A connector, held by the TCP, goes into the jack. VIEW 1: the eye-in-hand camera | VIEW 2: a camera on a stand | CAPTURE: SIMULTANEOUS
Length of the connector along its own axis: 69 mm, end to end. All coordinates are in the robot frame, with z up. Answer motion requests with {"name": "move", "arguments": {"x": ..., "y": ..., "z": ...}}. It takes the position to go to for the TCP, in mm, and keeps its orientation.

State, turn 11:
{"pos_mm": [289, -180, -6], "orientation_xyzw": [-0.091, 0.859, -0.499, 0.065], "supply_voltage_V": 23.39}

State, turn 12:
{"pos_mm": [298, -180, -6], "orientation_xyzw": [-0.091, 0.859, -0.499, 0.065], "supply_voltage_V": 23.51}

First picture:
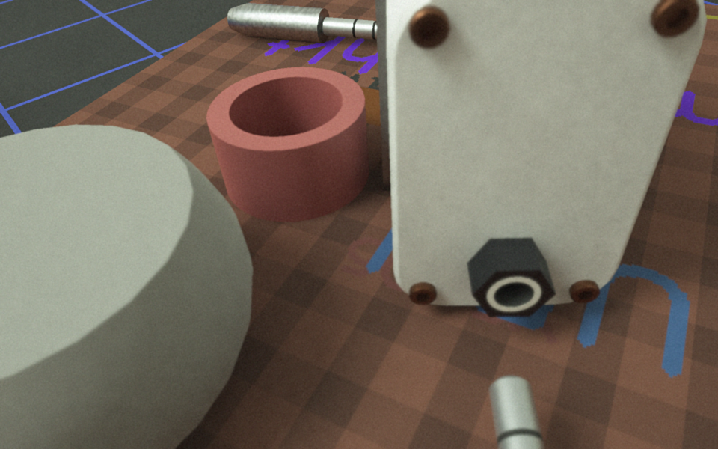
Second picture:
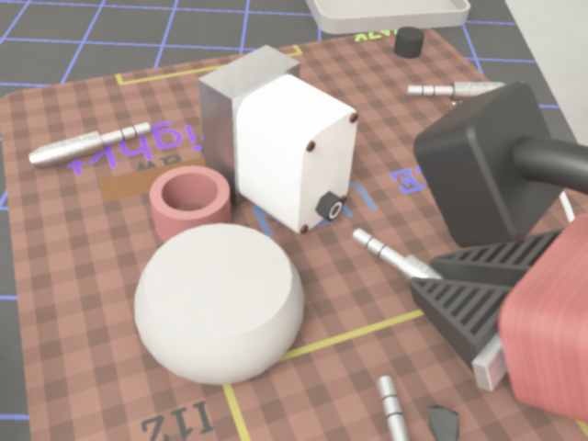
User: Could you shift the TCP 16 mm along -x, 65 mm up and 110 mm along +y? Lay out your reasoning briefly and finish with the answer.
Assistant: Now at [298, -180, -6]
Move by [-16, 110, 65]
x: 298 - 16 = 282
y: -180 + 110 = -70
z: -6 + 65 = 59
Final answer: {"name": "move", "arguments": {"x": 282, "y": -70, "z": 59}}

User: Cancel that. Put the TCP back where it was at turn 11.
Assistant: {"name": "move", "arguments": {"x": 289, "y": -180, "z": -6}}
